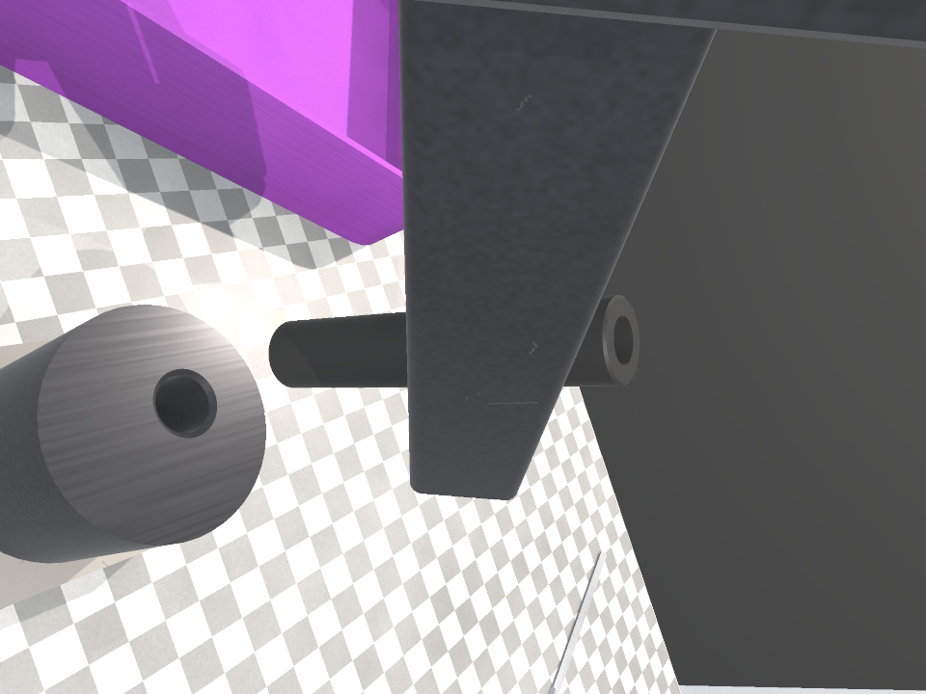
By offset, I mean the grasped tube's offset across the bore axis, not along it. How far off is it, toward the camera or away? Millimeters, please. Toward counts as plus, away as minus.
+6.5 mm

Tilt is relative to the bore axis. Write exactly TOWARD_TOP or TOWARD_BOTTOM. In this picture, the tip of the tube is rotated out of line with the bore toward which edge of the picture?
TOWARD_TOP

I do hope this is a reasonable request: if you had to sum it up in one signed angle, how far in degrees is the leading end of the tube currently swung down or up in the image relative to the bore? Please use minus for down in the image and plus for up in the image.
+12°

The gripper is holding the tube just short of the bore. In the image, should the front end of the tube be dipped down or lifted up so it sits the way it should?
down
